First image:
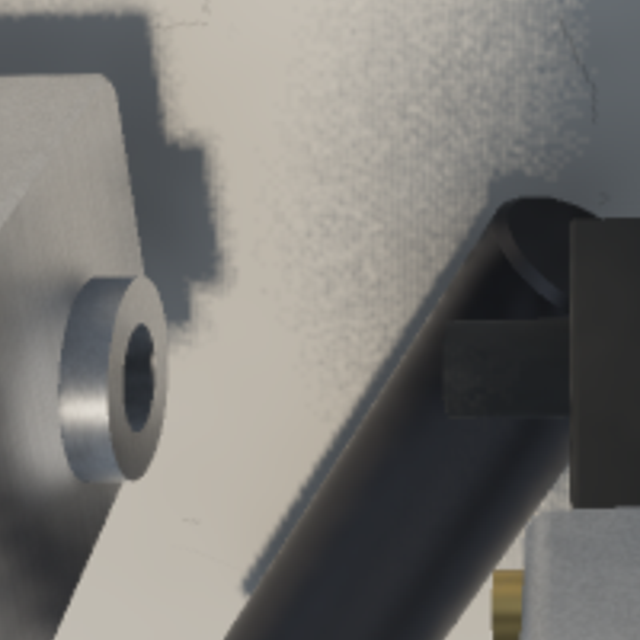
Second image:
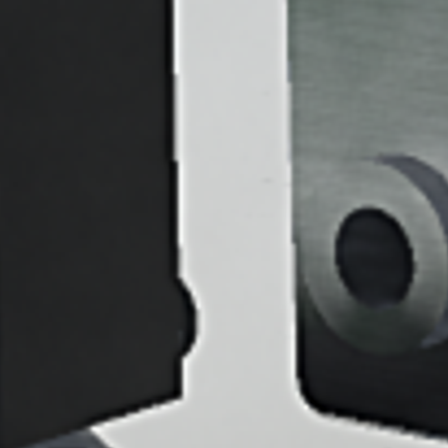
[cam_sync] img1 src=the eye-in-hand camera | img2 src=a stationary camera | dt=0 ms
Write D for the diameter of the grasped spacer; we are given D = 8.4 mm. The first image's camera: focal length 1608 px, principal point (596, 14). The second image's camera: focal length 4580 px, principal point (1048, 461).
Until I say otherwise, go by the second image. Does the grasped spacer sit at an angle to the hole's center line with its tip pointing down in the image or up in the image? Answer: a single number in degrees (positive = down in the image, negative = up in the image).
0.0

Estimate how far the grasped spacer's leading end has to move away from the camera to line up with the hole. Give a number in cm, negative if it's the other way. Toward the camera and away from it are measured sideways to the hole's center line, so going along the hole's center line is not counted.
-0.01

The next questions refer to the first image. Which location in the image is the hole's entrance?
(139, 377)

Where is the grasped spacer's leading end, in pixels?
(448, 369)

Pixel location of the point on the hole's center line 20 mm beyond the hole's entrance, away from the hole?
(365, 373)

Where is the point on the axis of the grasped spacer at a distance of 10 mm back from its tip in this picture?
(561, 367)

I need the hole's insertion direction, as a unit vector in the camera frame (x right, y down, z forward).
[-1.00, 0.02, 0.02]

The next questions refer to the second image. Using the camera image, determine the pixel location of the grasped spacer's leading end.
(161, 315)

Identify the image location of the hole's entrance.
(374, 258)

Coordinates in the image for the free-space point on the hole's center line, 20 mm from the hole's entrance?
(220, 296)

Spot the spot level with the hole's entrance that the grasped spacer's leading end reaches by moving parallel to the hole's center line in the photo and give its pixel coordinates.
(374, 262)

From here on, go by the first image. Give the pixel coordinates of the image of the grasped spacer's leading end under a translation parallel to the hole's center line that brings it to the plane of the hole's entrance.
(140, 375)
